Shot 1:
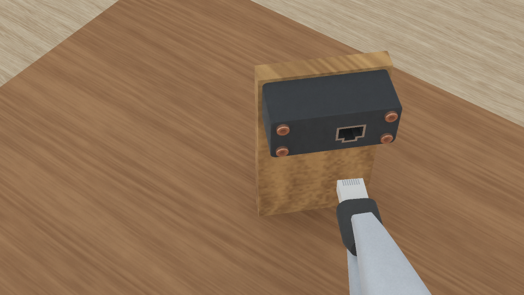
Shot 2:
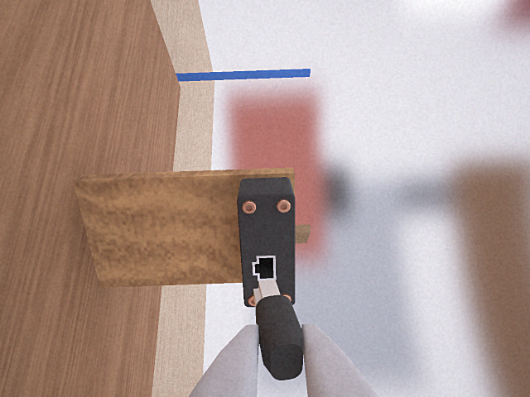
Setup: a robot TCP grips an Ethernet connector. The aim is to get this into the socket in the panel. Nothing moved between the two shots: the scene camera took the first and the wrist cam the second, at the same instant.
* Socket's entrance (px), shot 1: [350, 132]
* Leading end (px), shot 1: [349, 183]
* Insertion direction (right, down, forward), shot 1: [-0.16, -0.76, 0.63]
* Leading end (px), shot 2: [267, 292]
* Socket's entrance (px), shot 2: [266, 268]
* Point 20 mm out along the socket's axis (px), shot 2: [267, 293]
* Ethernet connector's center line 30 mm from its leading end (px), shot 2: [282, 345]
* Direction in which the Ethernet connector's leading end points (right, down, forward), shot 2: [-0.15, -0.29, 0.94]
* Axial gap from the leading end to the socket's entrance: 29.9 mm
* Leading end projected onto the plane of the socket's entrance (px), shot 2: [266, 254]
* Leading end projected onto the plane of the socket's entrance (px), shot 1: [334, 134]
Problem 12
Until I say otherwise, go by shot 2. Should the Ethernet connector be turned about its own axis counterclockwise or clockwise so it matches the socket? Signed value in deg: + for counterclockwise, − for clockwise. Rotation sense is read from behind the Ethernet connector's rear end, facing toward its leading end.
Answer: 0
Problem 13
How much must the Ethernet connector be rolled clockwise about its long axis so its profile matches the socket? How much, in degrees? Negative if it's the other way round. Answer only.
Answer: 0
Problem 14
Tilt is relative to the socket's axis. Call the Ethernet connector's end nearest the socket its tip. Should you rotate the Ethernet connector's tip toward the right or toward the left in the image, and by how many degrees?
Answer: Toward the right, 8°
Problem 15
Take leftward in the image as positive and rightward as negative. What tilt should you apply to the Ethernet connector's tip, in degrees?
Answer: -8°
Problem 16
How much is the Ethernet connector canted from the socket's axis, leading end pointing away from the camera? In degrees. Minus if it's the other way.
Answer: 4
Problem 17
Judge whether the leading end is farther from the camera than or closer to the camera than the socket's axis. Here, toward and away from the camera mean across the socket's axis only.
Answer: Closer
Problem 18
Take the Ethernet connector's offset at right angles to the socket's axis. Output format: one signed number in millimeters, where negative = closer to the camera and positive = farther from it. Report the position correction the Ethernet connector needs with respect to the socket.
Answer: 8.1
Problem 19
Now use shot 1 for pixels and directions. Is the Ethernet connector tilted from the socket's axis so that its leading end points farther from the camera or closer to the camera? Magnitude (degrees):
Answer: Farther, 9°
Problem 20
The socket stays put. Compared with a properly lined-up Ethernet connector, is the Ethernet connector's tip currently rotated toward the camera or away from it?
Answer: The tip is rotated 9° away from the camera.
